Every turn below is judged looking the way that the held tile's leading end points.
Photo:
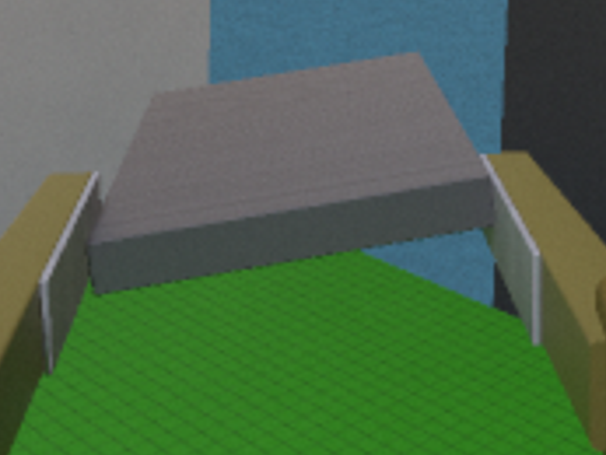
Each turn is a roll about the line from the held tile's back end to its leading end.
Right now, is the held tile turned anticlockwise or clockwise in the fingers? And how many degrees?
7 degrees anticlockwise

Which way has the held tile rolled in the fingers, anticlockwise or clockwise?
Anticlockwise

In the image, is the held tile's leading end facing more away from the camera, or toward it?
Away
